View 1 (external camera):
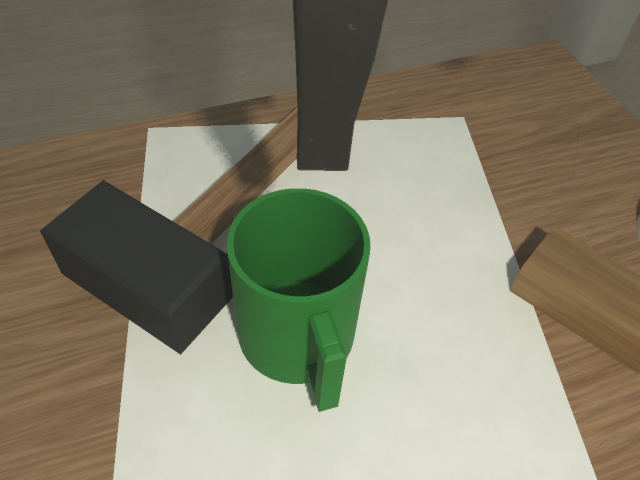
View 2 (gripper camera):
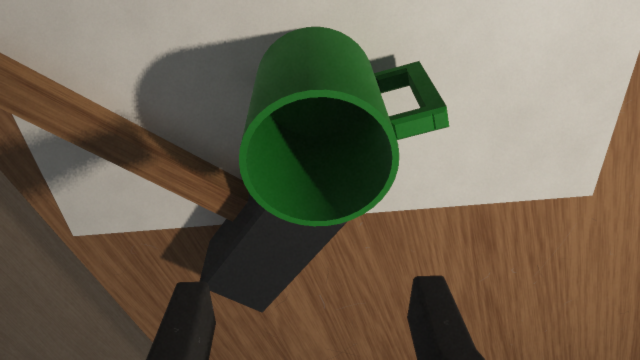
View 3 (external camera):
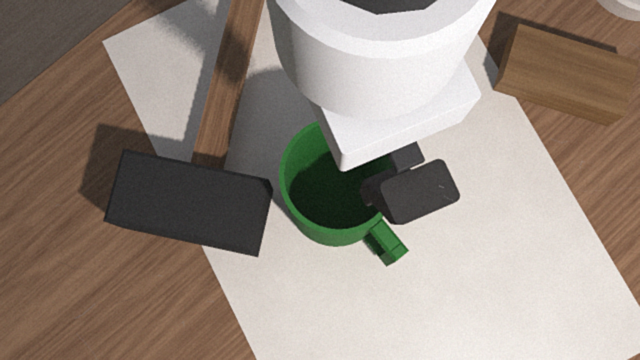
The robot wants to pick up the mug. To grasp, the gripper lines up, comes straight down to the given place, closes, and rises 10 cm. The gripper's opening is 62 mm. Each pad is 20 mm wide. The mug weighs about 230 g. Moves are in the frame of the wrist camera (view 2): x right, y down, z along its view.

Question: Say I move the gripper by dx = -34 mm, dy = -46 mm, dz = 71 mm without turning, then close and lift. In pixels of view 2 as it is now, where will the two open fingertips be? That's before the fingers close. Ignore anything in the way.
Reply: [176, 165] and [308, 162]

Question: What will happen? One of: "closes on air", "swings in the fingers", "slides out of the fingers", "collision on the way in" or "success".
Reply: closes on air

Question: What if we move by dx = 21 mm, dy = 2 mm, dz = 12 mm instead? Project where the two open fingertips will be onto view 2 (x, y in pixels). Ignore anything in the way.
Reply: [281, 301] and [462, 296]

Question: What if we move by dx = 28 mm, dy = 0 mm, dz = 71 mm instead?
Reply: [307, 263] and [439, 259]
